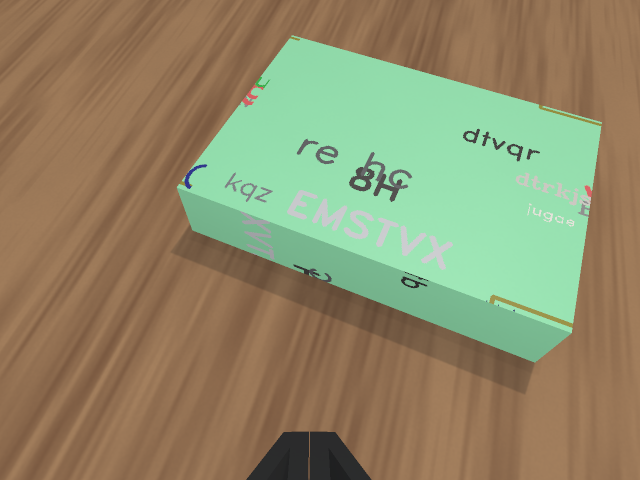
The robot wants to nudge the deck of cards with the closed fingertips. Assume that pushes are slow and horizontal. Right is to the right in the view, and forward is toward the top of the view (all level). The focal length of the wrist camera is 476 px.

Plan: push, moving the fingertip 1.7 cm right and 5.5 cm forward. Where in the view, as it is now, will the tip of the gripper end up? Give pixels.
(378, 218)

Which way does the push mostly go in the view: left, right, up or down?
up

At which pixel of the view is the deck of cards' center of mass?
(396, 176)

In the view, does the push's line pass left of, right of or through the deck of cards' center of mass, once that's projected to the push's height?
Through it

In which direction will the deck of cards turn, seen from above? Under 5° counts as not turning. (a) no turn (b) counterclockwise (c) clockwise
a

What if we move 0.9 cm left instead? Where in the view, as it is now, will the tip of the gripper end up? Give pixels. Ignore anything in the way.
(265, 444)

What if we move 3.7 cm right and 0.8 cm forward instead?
(485, 402)

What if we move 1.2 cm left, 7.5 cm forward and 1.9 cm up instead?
(266, 107)
